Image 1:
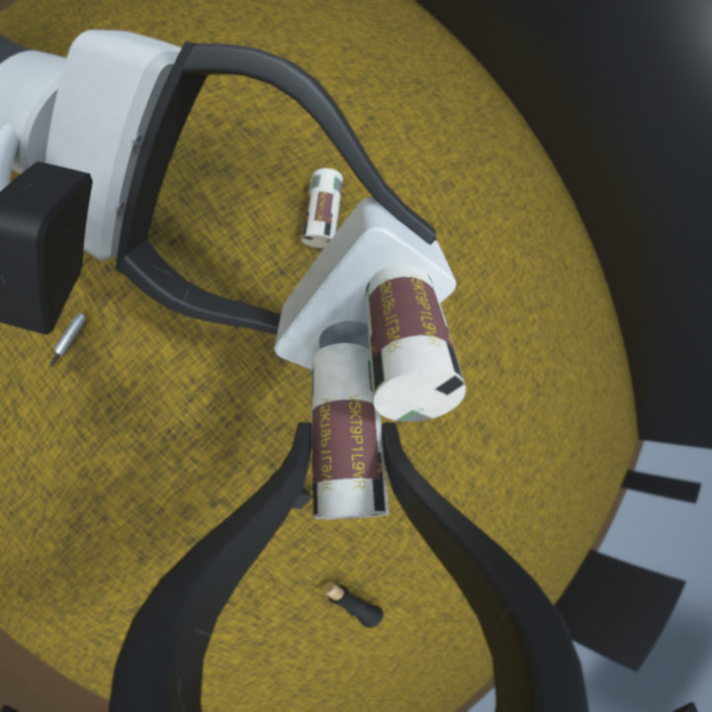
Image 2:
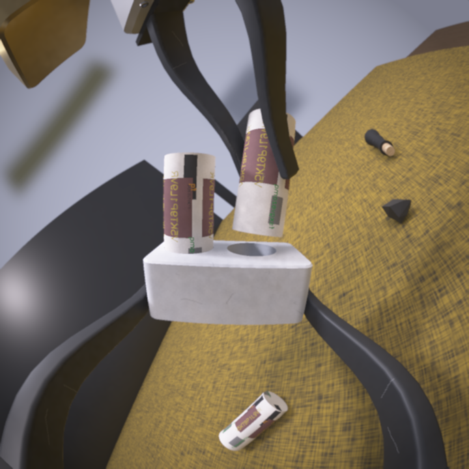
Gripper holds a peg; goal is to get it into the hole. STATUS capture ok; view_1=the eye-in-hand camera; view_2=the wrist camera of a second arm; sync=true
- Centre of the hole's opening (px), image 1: [349, 343]
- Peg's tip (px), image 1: [343, 360]
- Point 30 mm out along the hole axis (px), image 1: [350, 400]
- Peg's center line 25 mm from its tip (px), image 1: [345, 415]
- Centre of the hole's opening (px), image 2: [251, 248]
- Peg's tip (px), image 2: [257, 232]
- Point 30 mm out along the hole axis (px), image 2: [254, 192]
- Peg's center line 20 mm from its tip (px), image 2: [262, 195]
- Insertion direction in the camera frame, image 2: [-0.04, 0.98, 0.21]
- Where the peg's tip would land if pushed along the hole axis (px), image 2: [256, 249]
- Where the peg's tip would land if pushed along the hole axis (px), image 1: [343, 344]
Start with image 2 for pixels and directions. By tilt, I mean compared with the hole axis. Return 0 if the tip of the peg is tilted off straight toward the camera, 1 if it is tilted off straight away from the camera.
0
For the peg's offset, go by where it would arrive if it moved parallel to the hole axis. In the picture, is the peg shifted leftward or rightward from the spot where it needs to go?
It's shifted rightward.
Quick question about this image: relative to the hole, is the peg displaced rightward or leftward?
It's displaced rightward.
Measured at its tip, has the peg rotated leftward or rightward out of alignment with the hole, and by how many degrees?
Leftward, 5°
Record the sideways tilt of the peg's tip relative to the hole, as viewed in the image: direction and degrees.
Left, 5°
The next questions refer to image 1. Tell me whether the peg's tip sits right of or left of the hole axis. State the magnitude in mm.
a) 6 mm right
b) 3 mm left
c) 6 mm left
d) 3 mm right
b
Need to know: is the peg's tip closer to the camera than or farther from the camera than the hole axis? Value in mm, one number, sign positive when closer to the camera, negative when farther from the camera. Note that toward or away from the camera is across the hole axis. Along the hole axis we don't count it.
-1
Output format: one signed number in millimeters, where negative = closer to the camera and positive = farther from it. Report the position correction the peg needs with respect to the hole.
-1
